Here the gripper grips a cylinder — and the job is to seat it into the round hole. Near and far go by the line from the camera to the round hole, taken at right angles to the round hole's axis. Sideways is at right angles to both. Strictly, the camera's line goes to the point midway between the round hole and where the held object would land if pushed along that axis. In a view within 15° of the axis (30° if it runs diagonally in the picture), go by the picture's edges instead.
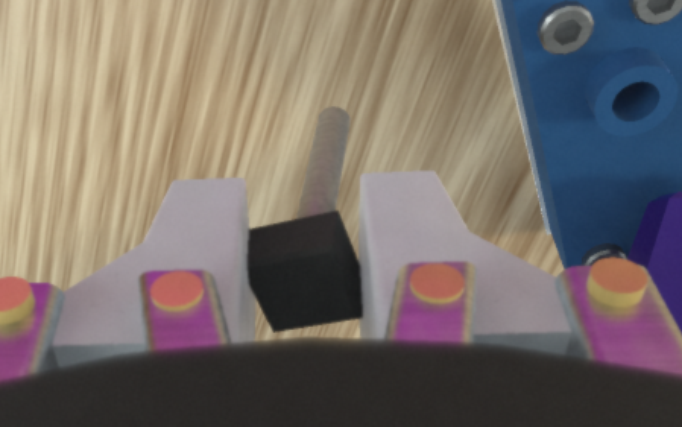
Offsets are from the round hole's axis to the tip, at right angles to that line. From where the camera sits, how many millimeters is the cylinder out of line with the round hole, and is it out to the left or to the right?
37.1 mm, to the left

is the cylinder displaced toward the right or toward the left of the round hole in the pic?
toward the left

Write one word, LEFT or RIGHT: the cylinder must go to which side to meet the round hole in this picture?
RIGHT

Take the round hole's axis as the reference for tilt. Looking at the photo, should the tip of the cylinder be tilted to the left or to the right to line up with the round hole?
To the left.

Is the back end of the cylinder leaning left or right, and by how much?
Left, 8°

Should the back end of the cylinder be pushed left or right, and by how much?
Right, 8°
